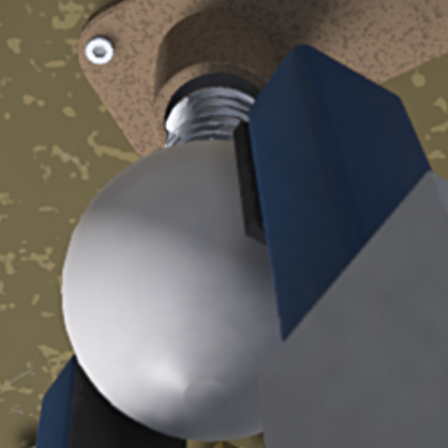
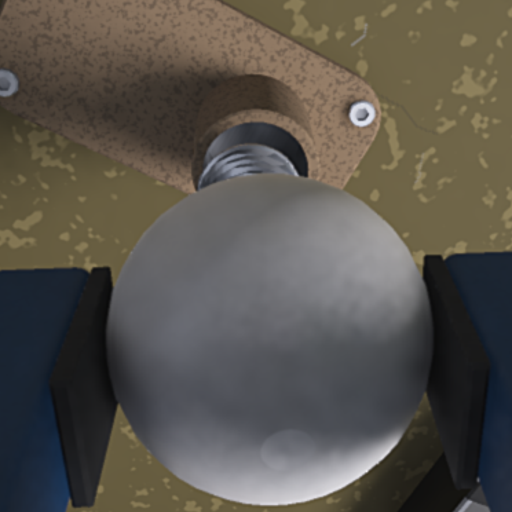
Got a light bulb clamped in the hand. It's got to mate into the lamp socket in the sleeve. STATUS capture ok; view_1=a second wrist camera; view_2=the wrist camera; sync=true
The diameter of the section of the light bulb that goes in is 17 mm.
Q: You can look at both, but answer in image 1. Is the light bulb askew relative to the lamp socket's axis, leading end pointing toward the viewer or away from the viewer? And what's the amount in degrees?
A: 1.2° toward
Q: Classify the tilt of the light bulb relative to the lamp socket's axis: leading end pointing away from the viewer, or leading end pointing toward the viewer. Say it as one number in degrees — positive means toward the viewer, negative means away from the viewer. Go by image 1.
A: 1.2
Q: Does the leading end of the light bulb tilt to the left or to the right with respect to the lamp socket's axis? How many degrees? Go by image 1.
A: 2.7° right
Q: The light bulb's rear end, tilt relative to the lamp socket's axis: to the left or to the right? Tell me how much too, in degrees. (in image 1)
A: 2.7° left
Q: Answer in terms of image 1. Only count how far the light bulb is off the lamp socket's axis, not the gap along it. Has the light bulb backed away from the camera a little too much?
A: No
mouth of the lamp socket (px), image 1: (217, 121)
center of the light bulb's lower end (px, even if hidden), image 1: (219, 129)
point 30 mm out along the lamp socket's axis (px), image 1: (222, 226)
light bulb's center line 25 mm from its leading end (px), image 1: (214, 222)
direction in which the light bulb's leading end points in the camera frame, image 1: [0.03, -0.56, 0.83]
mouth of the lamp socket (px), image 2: (255, 171)
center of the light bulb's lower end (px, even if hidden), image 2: (249, 188)
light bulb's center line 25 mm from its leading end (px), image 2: (261, 270)
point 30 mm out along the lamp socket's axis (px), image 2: (262, 260)
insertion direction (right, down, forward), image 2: [-0.08, -0.44, 0.89]
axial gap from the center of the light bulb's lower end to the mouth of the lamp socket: 5.3 mm
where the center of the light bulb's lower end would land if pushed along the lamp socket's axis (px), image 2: (248, 175)
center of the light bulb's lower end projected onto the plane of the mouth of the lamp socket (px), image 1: (218, 113)
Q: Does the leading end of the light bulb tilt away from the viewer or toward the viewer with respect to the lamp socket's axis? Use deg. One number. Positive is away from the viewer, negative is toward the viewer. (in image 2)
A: -1.6
